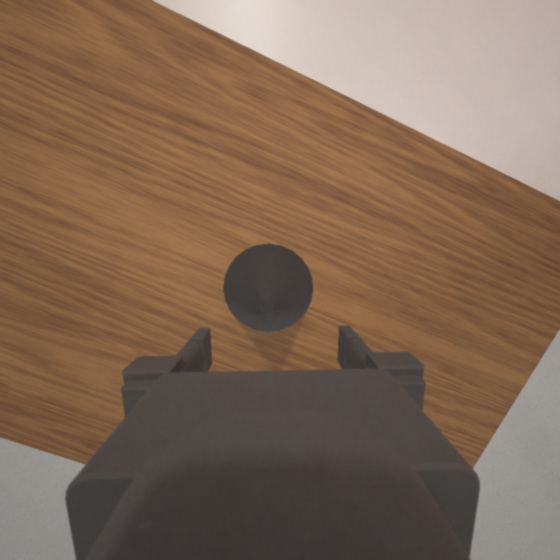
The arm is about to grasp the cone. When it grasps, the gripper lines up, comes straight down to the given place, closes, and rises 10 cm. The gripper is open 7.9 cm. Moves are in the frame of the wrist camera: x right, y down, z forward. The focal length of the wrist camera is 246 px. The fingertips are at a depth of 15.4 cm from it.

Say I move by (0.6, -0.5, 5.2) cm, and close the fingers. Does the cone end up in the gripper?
No

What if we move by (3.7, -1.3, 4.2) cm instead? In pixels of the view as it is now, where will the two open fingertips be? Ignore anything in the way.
(272, 315) and (371, 313)

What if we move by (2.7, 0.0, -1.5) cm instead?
(252, 352) and (391, 350)
